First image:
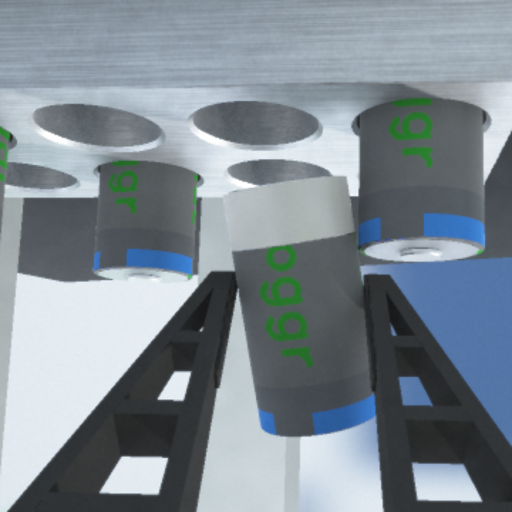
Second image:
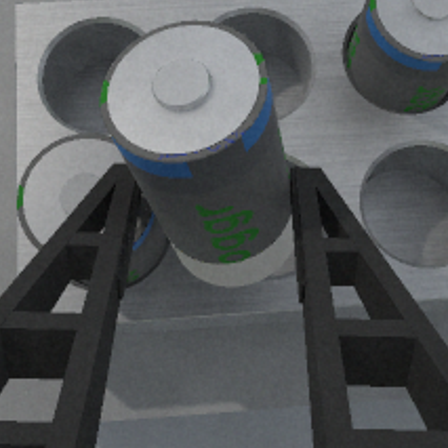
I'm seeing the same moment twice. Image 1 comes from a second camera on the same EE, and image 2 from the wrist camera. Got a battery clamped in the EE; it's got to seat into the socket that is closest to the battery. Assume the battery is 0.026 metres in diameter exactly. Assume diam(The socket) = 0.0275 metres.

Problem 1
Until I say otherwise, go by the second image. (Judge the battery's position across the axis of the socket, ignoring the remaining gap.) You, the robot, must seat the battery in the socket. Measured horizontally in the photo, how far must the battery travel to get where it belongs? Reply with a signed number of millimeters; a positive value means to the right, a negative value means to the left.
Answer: +7.0 mm
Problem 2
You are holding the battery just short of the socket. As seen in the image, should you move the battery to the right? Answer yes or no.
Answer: Yes
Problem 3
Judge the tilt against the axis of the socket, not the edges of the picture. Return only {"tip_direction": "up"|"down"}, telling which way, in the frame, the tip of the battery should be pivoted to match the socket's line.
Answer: {"tip_direction": "up"}
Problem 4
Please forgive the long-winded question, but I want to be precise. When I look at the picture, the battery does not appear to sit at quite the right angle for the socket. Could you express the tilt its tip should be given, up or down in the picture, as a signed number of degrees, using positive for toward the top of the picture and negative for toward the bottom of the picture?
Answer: +14°
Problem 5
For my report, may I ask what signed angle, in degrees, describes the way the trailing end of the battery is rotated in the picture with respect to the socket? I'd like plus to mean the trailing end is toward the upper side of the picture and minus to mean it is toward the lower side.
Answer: +14°
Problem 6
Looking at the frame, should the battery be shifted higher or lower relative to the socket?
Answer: Higher
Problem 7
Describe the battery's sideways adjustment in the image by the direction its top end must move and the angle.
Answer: Right, 10°
